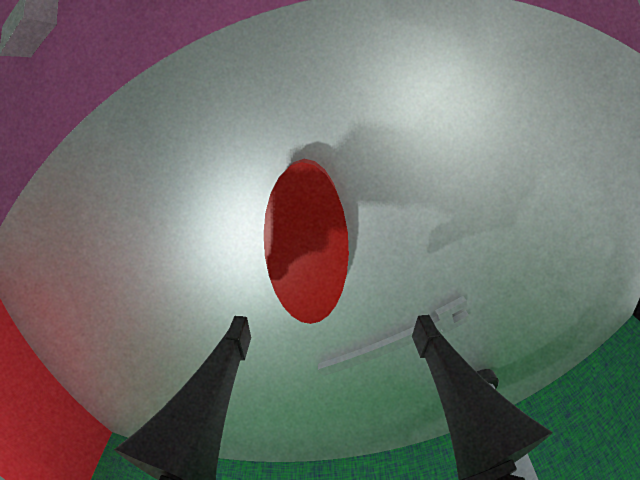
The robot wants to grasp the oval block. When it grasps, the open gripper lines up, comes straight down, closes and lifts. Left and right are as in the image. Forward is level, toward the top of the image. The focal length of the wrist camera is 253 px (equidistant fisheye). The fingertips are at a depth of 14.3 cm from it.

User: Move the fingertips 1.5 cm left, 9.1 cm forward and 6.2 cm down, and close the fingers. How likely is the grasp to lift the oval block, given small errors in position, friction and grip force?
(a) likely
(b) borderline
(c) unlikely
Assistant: c

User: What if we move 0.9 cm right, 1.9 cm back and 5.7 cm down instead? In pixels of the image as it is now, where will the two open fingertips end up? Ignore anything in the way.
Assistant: [279, 299] and [399, 298]

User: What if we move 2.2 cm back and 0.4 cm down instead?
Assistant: [256, 346] and [405, 345]
